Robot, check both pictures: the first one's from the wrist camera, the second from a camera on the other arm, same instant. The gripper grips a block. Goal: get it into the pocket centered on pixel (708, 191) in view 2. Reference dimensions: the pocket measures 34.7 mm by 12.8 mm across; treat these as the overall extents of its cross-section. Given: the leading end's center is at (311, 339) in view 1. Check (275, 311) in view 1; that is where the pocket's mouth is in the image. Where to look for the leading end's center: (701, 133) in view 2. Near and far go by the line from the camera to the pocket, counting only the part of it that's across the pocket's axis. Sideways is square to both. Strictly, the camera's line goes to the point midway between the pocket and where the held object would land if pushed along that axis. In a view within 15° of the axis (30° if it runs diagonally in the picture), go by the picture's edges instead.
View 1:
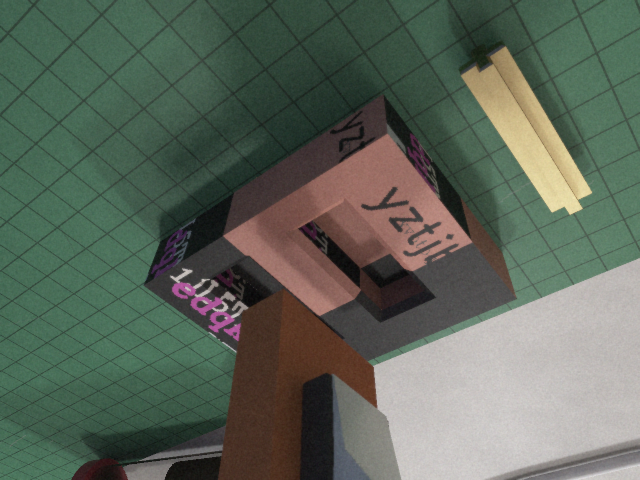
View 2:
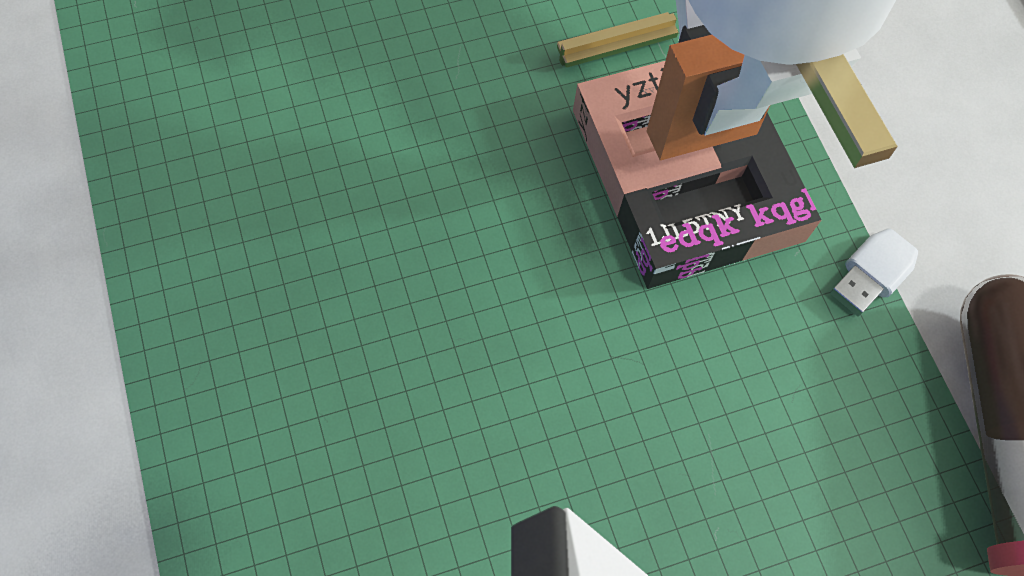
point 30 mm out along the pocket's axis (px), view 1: (261, 416)
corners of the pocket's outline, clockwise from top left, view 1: (210, 284), (247, 262), (335, 337), (298, 353)
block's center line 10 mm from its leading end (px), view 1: (310, 376)
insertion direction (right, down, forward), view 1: [0.04, -0.66, 0.75]
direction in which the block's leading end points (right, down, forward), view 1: [0.00, -0.65, 0.76]
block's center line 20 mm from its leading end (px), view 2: (715, 95)
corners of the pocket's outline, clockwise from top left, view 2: (652, 189), (749, 161), (765, 194), (667, 222)
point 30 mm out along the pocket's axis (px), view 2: (731, 144)
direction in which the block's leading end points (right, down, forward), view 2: [-0.03, 0.43, 0.90]
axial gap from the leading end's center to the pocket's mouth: 15.6 mm
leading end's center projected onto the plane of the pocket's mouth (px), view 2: (691, 158)
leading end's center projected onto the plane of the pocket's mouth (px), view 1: (314, 289)
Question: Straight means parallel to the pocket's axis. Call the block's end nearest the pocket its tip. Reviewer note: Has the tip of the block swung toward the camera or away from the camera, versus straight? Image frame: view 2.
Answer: The tip has swung 2° toward the camera.
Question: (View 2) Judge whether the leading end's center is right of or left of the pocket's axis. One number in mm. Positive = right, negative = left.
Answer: -9.8
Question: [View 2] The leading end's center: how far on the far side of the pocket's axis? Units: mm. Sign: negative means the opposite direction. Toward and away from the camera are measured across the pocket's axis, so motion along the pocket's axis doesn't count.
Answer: 9.4
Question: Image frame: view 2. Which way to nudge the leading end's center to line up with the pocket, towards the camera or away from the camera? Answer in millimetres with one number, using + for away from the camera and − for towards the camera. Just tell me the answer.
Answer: -9.4
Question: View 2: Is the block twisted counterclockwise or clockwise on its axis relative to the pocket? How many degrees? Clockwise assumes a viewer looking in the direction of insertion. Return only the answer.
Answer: 0°
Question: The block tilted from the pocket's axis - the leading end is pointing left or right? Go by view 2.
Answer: right
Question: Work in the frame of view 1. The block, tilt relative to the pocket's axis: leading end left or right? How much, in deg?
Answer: 2° left
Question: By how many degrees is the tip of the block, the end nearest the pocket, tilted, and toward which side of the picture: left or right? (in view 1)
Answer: 2° to the left
